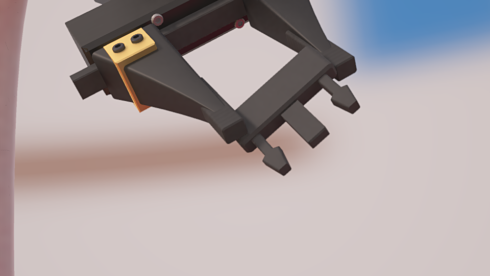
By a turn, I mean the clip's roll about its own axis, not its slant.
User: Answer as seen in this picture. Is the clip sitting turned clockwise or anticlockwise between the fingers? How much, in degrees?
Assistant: 17 degrees anticlockwise
